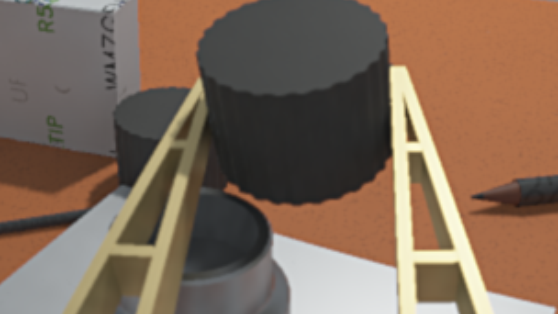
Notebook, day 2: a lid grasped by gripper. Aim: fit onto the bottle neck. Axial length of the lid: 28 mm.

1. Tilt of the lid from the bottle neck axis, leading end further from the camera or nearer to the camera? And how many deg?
further, 8.6°
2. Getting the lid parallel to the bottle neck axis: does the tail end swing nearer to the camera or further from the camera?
further
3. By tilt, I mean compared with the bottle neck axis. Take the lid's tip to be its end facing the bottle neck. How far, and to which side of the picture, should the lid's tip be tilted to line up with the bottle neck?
8.6° to the left
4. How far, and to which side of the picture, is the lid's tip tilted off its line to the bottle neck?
8.6° to the right
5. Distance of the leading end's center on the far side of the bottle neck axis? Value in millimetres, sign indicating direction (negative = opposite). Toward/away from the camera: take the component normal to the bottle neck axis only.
23.6
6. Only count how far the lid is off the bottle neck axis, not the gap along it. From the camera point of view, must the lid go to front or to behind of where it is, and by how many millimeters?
To front, 23.6 mm
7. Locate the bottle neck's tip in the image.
(190, 230)
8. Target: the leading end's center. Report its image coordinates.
(305, 145)
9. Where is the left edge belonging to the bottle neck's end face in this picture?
(111, 227)
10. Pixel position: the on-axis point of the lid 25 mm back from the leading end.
(293, 51)
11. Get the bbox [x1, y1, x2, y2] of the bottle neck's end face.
[110, 187, 269, 280]
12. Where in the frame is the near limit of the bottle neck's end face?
(184, 280)
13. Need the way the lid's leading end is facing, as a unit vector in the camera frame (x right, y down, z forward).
[0.06, 0.86, 0.50]
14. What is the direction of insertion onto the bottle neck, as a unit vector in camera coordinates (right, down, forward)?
[-0.07, 0.93, 0.35]
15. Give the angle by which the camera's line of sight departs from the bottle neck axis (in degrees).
54.2°
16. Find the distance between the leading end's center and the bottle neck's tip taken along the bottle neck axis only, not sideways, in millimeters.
6.6 mm
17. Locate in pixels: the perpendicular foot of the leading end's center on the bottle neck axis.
(188, 203)
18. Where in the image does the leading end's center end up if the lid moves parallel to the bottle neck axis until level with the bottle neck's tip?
(304, 170)
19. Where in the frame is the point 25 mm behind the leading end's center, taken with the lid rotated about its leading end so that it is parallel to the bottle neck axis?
(310, 42)
